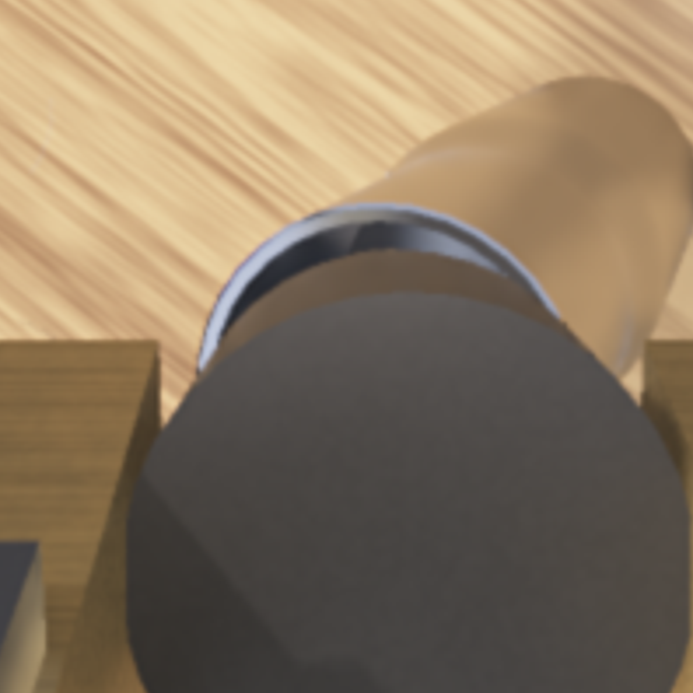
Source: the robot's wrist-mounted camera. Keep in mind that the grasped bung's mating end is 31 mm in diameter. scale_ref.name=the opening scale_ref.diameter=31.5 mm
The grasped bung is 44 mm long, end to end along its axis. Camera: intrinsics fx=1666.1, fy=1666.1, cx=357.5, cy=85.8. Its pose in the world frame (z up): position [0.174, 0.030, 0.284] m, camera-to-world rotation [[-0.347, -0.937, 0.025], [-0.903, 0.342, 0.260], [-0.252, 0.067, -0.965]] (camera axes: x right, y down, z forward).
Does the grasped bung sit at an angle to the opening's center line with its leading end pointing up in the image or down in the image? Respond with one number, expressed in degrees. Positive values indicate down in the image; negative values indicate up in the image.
1
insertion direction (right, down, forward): [0.25, -0.07, 0.97]
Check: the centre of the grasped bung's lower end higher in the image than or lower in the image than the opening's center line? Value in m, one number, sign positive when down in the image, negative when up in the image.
-0.0019
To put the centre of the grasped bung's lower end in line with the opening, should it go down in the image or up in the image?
down
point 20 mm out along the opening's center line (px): (319, 468)
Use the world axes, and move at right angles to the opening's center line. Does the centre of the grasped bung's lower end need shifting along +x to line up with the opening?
no
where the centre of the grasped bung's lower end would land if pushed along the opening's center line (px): (405, 380)
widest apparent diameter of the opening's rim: 367 px
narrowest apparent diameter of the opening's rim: 341 px
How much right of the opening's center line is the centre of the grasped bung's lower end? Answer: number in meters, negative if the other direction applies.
0.0020
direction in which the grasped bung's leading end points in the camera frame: [0.00, -0.05, 1.00]
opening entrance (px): (382, 401)
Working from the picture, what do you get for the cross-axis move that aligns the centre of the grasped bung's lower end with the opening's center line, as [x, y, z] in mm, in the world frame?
[-1.1, 2.6, 0.0]
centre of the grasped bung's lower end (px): (392, 394)
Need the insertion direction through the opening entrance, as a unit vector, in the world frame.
[0.00, 0.00, -1.00]
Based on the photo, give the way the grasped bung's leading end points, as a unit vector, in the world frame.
[0.07, 0.24, -0.97]
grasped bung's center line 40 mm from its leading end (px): (406, 553)
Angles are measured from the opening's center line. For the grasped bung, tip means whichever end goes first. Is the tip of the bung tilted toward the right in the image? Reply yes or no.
no
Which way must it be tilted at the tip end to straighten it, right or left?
right
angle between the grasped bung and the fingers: 11°
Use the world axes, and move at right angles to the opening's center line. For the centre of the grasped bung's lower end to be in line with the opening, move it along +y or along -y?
+y
